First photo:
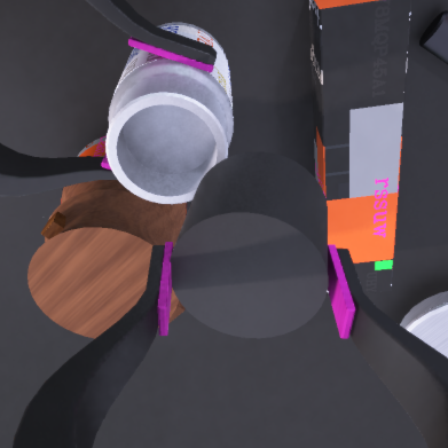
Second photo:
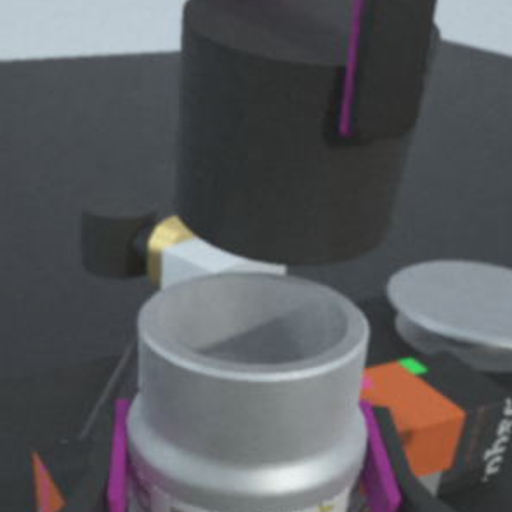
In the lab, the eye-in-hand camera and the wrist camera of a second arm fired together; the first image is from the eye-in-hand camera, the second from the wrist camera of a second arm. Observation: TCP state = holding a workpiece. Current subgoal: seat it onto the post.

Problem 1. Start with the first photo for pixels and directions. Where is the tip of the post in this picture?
[166, 153]
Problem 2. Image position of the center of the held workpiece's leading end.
[259, 212]
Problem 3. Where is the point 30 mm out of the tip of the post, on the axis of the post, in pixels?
[157, 213]
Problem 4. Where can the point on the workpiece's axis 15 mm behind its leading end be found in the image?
[253, 243]
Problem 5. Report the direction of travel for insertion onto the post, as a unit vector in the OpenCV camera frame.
[0.00, -0.58, 0.81]
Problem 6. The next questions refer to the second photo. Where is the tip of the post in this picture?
[252, 316]
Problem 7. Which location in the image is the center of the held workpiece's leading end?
[281, 207]
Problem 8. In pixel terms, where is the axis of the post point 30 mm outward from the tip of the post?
[266, 95]
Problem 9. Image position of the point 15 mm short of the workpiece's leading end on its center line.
[294, 119]
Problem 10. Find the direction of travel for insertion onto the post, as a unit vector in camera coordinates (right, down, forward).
[-0.01, 0.84, 0.55]
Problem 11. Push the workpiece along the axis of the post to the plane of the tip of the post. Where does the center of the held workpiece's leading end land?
[278, 240]
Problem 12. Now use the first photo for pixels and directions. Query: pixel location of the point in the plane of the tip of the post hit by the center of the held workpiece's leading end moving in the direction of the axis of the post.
[258, 201]
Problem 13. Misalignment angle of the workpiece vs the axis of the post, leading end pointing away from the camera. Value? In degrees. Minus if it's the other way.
0
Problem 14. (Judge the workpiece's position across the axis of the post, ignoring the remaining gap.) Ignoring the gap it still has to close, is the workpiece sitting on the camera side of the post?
No
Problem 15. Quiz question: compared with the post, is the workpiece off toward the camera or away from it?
Away from it
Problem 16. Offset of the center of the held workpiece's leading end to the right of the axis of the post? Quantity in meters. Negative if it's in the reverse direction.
+0.0248
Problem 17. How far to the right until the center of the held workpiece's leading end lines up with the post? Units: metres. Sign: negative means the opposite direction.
-0.0248
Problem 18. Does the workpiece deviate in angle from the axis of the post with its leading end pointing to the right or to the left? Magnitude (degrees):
10° right
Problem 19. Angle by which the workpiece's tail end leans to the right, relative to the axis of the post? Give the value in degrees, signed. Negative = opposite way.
-10
